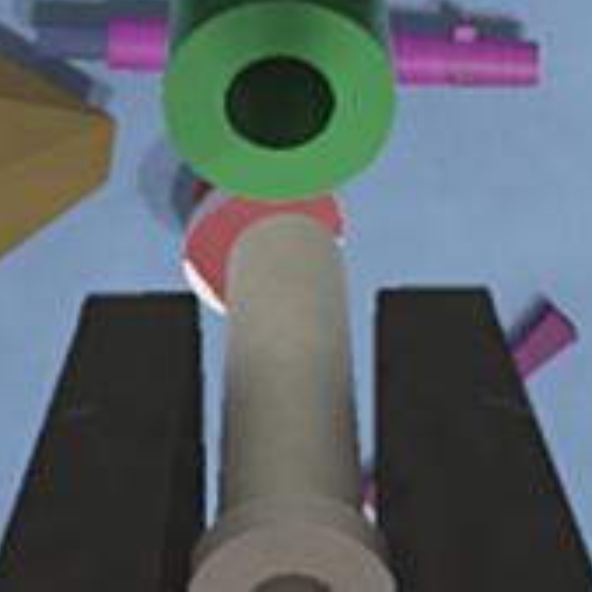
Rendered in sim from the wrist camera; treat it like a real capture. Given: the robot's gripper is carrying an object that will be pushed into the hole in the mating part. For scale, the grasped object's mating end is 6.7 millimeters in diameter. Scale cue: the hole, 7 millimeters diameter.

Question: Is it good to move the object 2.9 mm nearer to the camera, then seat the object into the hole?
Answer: Not yet. Tilt the object's rear end 10° further from the camera, pivoting on its tip. Then make that move, and slide it straight in.
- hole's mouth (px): (279, 103)
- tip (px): (287, 268)
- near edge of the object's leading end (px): (286, 213)
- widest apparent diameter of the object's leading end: 118 px
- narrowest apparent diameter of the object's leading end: 108 px
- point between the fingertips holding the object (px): (289, 406)
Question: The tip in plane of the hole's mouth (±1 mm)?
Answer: no
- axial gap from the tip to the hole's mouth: 11.9 mm
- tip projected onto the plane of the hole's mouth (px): (285, 142)
